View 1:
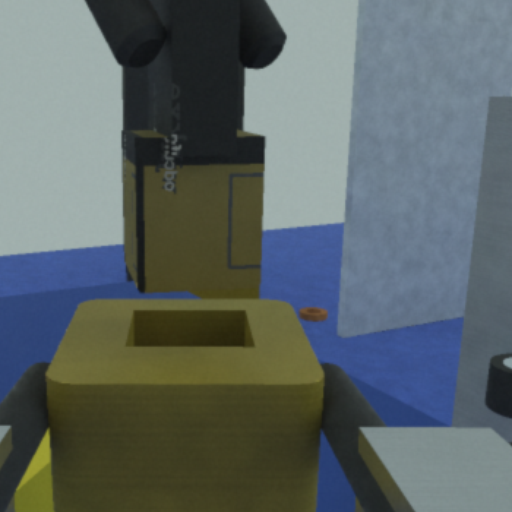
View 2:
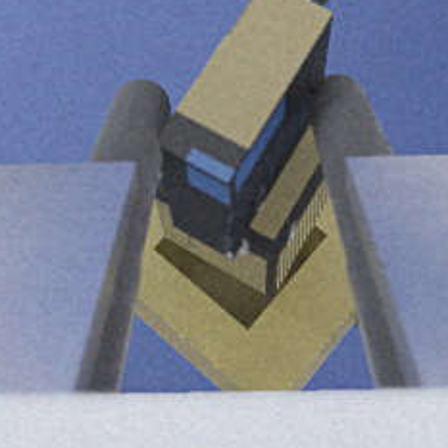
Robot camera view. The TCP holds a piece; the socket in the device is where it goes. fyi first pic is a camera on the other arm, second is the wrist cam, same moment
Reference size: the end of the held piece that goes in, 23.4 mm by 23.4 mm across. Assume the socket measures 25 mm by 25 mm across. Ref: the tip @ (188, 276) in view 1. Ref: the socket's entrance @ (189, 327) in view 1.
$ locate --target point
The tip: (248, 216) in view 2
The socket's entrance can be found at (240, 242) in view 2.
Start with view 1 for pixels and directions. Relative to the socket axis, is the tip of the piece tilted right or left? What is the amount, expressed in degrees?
0°
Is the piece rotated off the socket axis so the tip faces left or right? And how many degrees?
0°
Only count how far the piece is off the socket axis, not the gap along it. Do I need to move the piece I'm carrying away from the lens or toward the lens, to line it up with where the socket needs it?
I need to move it away from the lens.
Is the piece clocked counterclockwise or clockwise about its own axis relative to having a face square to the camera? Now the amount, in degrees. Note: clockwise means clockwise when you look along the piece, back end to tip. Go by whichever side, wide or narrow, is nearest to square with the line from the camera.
counterclockwise, 10°
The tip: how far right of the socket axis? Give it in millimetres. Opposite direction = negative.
-0.3
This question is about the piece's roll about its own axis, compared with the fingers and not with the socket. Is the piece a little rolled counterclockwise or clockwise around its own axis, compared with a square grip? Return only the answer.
clockwise
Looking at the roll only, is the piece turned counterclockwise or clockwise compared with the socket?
counterclockwise
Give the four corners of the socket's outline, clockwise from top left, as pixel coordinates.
(133, 309), (245, 310), (255, 347), (125, 346)
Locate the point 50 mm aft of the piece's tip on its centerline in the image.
(189, 8)
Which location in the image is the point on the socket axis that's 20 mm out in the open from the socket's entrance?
(190, 231)
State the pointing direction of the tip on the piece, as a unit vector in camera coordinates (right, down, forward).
[0.00, 0.96, 0.30]
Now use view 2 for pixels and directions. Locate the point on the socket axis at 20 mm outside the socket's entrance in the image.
(239, 209)
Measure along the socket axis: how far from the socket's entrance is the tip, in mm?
11.3 mm
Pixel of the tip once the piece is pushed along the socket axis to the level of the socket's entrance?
(248, 234)
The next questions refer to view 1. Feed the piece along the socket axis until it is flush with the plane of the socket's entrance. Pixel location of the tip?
(188, 330)
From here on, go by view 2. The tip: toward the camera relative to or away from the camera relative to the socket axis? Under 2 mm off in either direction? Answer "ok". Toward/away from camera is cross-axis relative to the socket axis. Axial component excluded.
ok
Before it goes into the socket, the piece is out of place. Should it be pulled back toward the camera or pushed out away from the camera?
Pulled back
